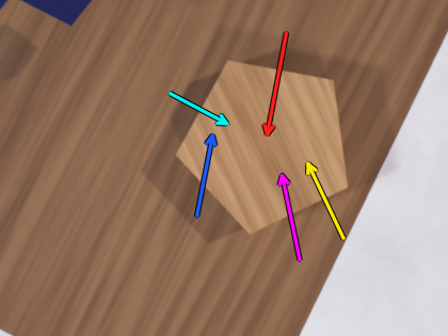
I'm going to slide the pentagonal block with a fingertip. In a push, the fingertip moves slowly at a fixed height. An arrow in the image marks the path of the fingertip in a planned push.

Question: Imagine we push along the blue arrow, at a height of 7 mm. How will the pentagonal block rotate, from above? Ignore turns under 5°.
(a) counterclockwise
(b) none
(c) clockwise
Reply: c
